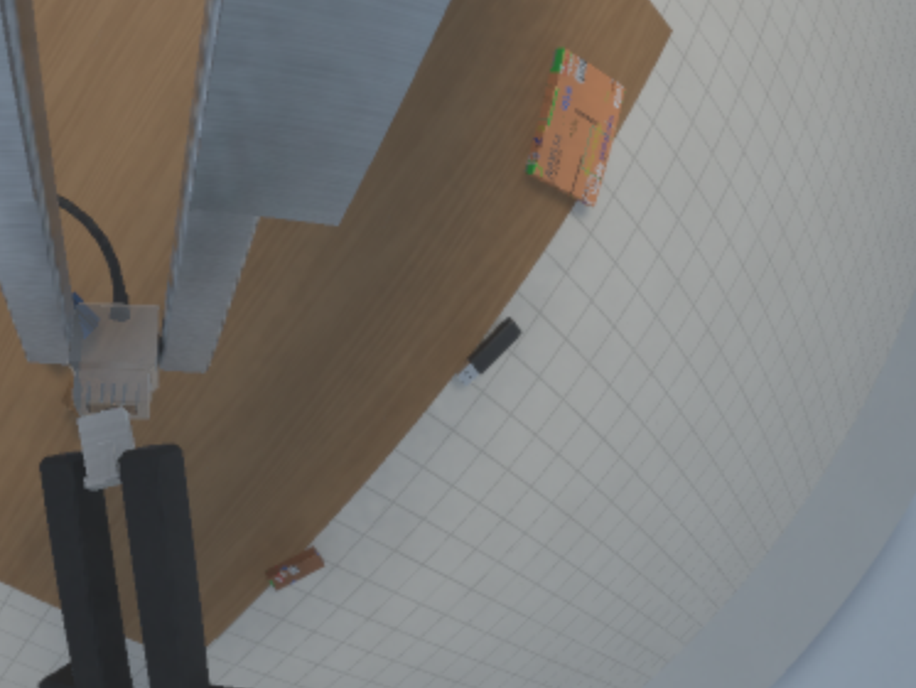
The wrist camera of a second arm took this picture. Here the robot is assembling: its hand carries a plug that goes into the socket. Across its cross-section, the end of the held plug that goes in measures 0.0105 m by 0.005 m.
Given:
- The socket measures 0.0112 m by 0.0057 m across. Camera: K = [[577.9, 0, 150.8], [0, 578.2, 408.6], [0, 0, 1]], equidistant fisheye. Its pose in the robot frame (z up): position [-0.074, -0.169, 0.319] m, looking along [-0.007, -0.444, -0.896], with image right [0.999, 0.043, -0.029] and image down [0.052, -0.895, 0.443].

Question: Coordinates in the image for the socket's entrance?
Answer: (111,409)
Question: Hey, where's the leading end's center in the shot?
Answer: (102,414)
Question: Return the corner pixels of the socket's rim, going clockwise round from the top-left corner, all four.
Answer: (85,403), (135,405), (137,414), (88,413)
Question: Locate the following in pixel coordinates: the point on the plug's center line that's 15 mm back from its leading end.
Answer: (115,481)
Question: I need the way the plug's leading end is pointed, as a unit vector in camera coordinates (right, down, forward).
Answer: [-0.20, -0.93, 0.29]
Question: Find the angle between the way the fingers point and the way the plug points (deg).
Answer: 18°
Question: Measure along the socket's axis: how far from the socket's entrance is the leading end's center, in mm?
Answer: 2 mm
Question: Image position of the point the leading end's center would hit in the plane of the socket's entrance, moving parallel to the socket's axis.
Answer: (103,404)
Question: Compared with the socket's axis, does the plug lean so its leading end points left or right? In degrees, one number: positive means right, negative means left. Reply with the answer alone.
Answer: -15
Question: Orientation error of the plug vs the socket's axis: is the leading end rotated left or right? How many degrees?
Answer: left, 15°
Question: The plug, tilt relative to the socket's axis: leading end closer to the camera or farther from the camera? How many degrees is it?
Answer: closer, 2°
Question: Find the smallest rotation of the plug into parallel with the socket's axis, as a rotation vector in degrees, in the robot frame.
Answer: [-3, -11, -10]
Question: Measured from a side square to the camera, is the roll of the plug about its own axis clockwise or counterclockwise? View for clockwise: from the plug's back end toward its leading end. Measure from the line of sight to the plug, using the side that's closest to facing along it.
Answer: counterclockwise
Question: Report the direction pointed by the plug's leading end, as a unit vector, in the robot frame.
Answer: [-0.25, 0.70, -0.67]
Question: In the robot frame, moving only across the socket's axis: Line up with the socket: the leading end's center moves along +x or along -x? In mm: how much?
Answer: +x, 2 mm
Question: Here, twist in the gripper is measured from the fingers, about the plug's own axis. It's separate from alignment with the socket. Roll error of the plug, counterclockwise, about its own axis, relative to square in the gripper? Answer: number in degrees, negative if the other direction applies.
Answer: -22
